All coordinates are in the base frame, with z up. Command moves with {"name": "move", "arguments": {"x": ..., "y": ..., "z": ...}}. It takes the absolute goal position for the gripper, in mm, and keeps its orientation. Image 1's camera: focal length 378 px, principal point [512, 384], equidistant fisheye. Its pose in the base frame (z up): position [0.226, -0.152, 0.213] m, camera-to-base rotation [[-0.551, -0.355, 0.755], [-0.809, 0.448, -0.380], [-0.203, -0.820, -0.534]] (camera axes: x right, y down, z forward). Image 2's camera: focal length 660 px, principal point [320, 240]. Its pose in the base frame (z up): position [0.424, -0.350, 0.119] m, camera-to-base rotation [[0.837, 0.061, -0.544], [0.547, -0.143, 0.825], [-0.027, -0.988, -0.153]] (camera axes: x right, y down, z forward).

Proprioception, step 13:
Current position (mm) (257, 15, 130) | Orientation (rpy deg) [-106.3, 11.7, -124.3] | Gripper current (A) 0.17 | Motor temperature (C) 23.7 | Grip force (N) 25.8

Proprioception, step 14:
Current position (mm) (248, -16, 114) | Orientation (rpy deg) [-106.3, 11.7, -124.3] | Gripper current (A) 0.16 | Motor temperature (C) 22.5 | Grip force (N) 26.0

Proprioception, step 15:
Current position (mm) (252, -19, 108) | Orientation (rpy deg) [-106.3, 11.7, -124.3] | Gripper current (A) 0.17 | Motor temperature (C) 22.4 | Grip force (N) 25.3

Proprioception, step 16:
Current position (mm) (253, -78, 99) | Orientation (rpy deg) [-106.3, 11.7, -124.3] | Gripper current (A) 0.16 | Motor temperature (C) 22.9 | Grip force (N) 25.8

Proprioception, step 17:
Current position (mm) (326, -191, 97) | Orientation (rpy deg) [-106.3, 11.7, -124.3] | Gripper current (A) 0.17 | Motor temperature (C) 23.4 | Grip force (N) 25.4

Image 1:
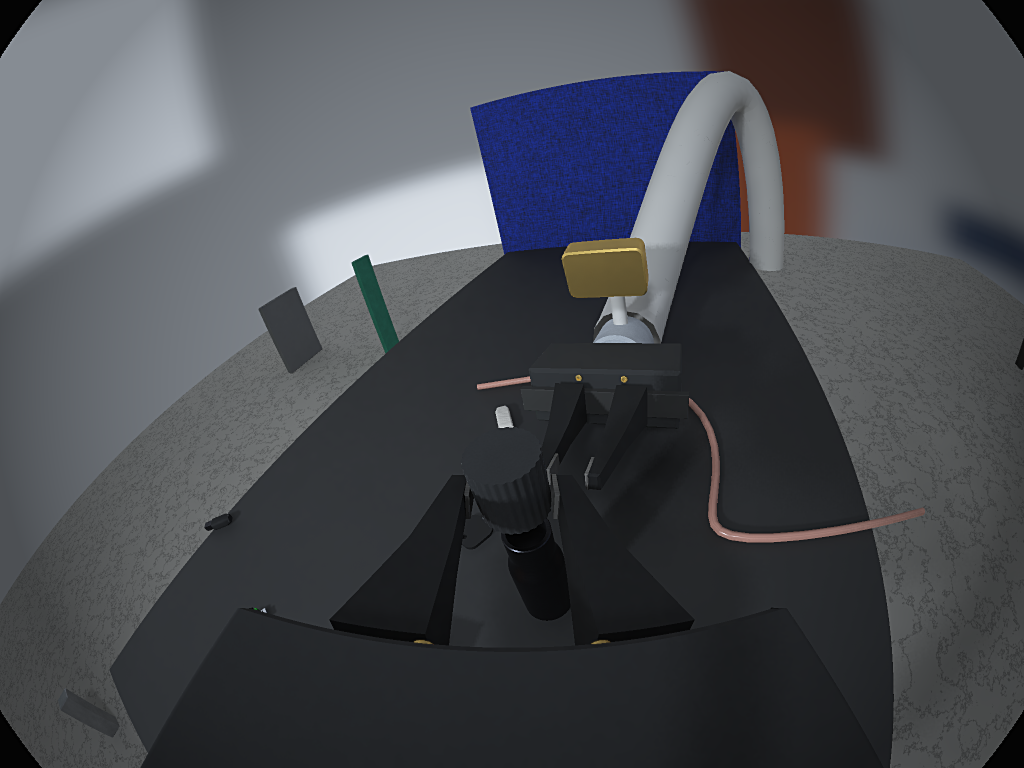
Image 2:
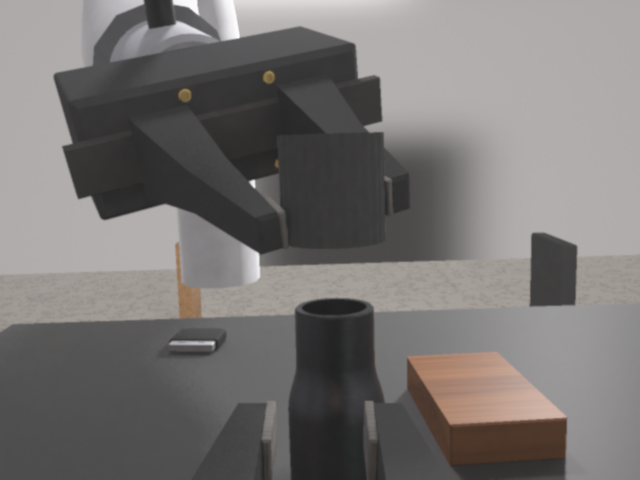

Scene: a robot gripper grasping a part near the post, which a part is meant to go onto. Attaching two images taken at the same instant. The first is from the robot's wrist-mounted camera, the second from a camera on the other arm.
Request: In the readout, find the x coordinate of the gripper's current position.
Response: 326

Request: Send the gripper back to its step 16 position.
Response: {"name": "move", "arguments": {"x": 253, "y": -78, "z": 99}}

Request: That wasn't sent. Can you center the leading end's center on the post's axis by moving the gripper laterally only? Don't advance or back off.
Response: {"name": "move", "arguments": {"x": 326, "y": -191, "z": 97}}

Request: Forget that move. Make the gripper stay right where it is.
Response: {"name": "move", "arguments": {"x": 326, "y": -191, "z": 97}}
